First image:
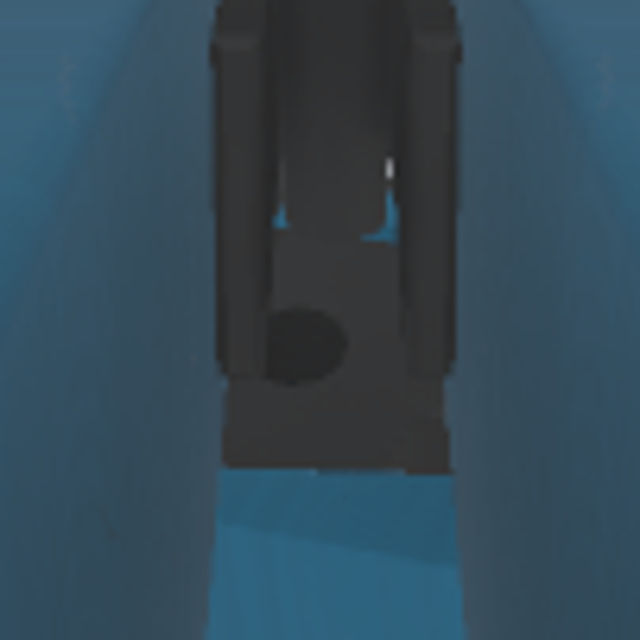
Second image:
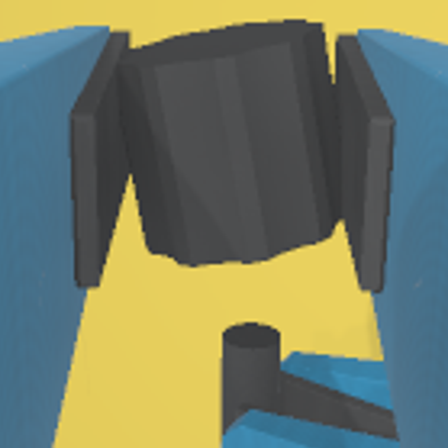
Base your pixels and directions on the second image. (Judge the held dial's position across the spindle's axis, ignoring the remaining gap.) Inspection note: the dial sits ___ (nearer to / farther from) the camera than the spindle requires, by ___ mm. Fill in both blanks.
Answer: Farther from, 2.8 mm

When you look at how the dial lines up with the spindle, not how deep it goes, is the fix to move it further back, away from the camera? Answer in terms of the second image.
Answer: No

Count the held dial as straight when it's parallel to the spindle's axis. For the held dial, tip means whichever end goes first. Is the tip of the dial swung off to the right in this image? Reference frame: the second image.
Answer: Yes.
